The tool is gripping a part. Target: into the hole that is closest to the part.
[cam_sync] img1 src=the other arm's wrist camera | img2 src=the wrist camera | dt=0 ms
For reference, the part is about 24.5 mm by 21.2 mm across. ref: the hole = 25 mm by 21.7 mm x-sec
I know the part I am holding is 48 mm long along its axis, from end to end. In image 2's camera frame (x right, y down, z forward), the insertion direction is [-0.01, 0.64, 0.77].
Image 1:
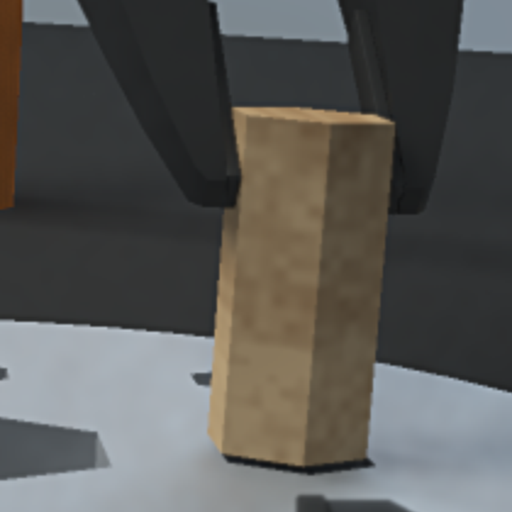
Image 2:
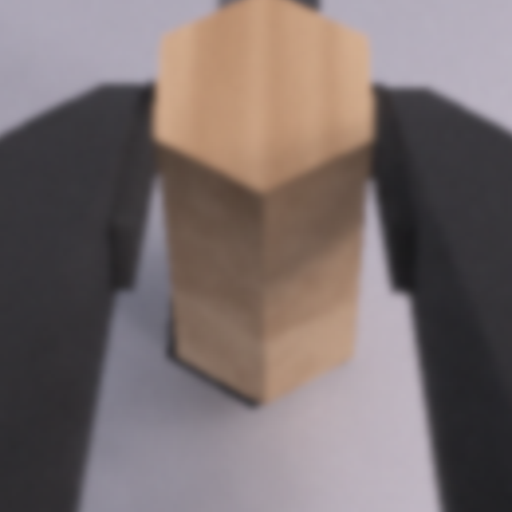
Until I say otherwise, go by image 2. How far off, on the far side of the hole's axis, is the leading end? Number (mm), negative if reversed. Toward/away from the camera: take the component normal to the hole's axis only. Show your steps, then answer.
Image 2: leading end at (266, 310), hole at (256, 313)
Image 1: leading end at (286, 445), hole at (294, 454)
Let g be the gap along the axis, d the offset away from image 2's camera, and s the offset to the right in image 2
s ≈ 1.3 mm
In image 2 it looks 0.4 mm out along the axis: 0.45 g + 0.89 d - 0.01 s = 0.4
In image 1 it looks 1.1 mm out along the axis: 0.97 g - 0.22 d - 0.05 s = 1.1
Solving: g = 1.2 mm, d = -0.1 mm
Final answer: -0.1

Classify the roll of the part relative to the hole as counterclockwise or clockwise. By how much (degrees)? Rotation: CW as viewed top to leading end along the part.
Counterclockwise, 1°

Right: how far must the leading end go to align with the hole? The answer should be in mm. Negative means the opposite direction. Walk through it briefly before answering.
Leading end at (266, 310), hole at (256, 313)
Gap along the axis ≈ 1.2 mm
Pushed straight in, it lands at (266, 314)
Its miss has a component of 10.2 px right
Scale that way ≈ 8.06 px/mm
Offset = 10.2 / 8.06 = 1.3 mm
Final answer: -1.3

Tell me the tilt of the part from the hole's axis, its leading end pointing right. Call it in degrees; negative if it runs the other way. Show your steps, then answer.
Leading end at (266, 310)
30 mm back along its center line: (265, 182)
If it were straight, that would be at (268, 182)
The difference has a component of 3.3 px left
At about 9.2 px/mm, that's 3.3 / 9.2 = 0.4 mm
Its top leans asin(0.4 / 30) = 1° that way, so its leading end points right
Final answer: 1
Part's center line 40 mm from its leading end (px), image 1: (307, 173)
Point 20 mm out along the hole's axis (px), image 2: (256, 232)
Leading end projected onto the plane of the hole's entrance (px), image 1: (285, 453)
